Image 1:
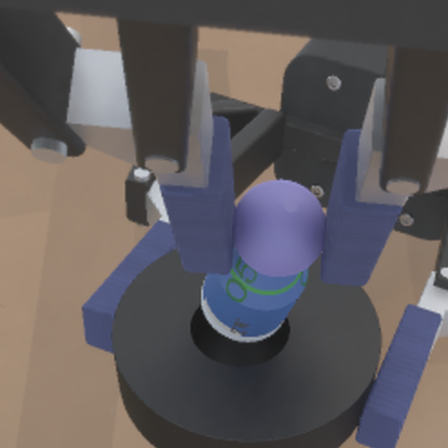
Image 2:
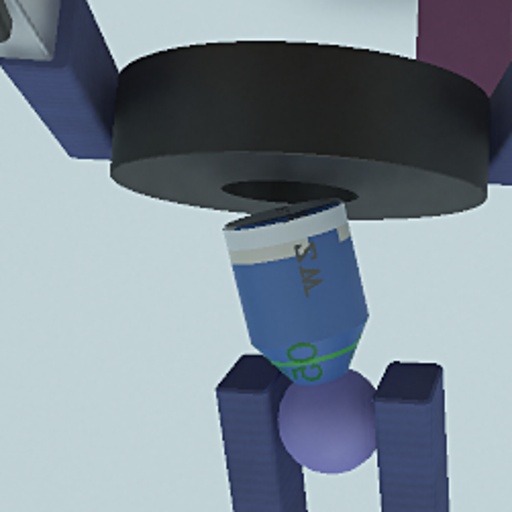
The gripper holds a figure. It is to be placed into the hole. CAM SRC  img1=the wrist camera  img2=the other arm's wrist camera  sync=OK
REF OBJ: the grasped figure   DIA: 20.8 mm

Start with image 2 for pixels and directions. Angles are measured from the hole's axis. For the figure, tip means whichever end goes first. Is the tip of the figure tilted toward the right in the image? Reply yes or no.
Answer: no

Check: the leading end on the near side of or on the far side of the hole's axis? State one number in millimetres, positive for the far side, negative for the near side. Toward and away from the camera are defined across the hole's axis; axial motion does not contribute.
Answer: -4.6

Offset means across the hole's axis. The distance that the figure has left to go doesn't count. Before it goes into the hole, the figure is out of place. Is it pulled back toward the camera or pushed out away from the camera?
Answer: Pulled back

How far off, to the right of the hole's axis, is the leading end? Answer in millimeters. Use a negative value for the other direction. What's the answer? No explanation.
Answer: -1.2

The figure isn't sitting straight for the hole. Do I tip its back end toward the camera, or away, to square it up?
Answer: Toward

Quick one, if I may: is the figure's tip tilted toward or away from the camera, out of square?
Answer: Toward
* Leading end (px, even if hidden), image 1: [244, 301]
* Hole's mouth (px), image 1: [240, 327]
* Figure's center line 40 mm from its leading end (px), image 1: [282, 222]
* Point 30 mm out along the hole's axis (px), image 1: [243, 233]
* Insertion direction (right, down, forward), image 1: [-0.09, 0.61, 0.79]
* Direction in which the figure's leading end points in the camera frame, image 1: [-0.26, 0.30, 0.92]
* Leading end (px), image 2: [282, 212]
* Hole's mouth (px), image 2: [290, 193]
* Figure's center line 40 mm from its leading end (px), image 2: [335, 434]
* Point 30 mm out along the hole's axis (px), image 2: [280, 367]
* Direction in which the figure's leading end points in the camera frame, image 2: [-0.21, -0.96, -0.16]
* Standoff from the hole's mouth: 4.0 mm
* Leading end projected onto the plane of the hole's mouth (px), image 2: [284, 188]
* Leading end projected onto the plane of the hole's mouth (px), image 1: [243, 312]

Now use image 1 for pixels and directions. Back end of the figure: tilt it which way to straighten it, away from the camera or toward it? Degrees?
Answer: Away from the camera, 19°

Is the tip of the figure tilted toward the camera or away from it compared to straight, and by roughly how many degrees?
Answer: Away from the camera, 19°
